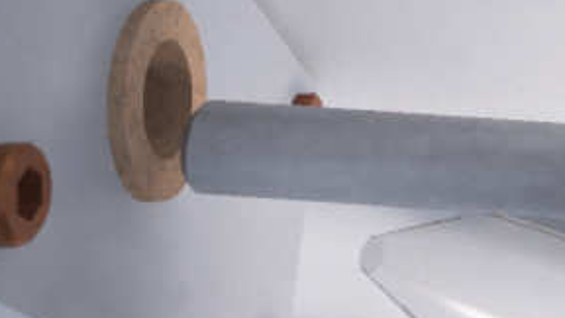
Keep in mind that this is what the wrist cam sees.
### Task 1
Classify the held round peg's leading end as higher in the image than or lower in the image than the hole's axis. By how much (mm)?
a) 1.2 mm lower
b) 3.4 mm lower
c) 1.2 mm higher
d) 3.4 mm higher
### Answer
b

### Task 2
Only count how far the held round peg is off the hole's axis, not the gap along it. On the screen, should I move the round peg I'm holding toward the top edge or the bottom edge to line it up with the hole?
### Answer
top

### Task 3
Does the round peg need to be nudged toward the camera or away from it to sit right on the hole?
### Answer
Away from it

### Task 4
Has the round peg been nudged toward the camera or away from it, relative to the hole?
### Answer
Toward it

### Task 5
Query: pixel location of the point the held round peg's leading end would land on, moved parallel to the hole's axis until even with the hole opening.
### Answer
[162, 146]

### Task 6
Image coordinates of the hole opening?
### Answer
[168, 99]

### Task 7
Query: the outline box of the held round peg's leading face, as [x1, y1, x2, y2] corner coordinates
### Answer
[179, 110, 208, 181]

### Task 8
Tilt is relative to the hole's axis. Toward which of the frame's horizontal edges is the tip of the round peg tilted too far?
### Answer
Toward the top edge

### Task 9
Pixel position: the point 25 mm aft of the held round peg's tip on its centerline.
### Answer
[534, 168]

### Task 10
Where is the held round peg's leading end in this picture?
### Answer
[194, 145]
